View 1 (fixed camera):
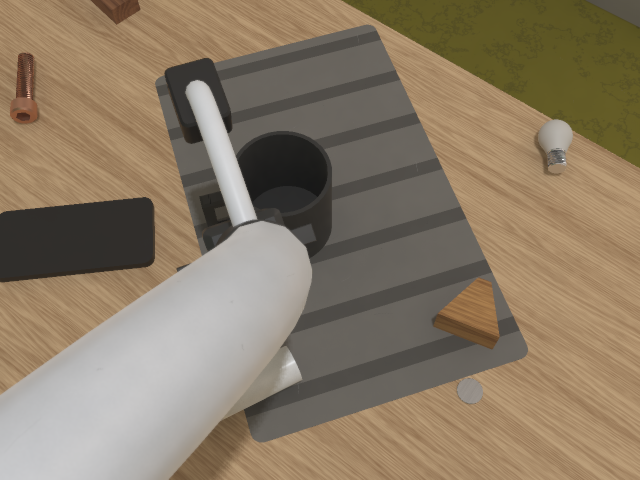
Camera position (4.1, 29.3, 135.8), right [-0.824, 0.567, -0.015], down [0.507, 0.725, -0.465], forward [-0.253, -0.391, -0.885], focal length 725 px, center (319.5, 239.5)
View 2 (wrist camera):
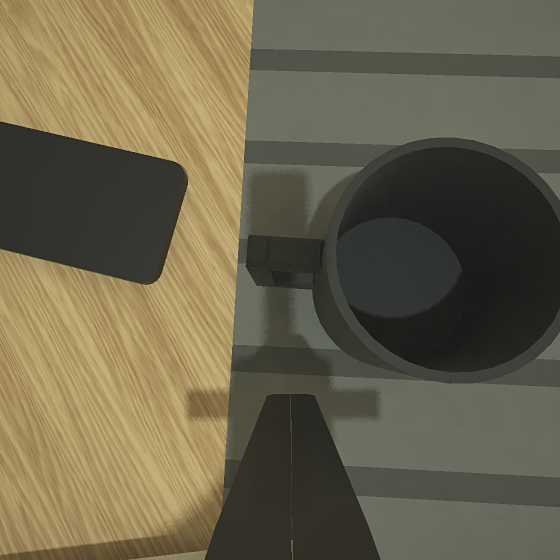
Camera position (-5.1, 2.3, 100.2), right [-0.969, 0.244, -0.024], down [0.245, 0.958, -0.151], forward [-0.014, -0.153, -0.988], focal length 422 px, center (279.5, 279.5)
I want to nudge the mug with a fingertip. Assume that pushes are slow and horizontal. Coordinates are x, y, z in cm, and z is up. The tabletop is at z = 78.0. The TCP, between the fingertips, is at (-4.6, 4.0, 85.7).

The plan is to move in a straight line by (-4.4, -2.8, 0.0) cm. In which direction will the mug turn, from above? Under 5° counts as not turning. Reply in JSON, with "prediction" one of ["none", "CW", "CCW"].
{"prediction": "none"}
